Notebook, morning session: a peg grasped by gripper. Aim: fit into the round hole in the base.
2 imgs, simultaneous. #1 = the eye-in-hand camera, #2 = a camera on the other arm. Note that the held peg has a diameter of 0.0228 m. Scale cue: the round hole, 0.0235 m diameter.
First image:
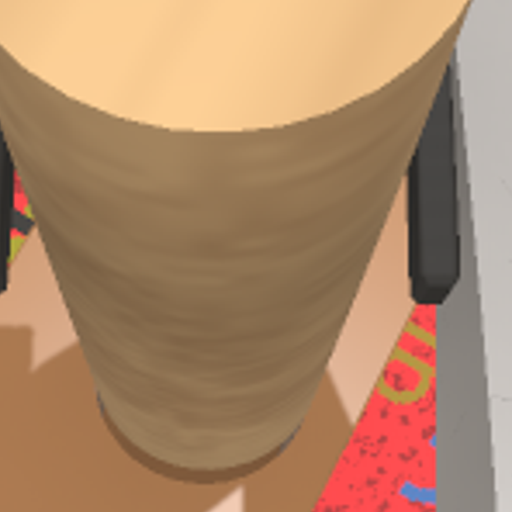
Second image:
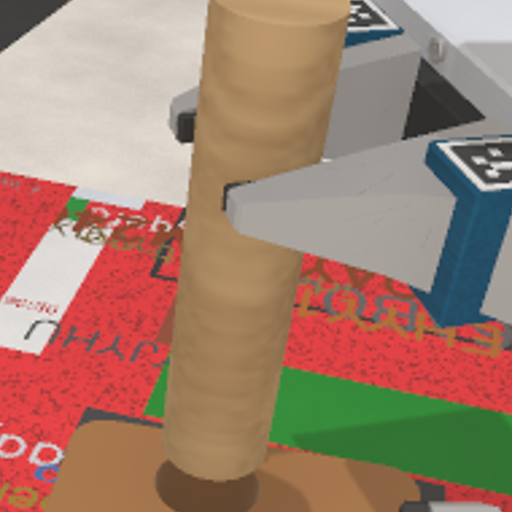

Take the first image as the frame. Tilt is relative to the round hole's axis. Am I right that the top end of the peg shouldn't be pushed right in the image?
No
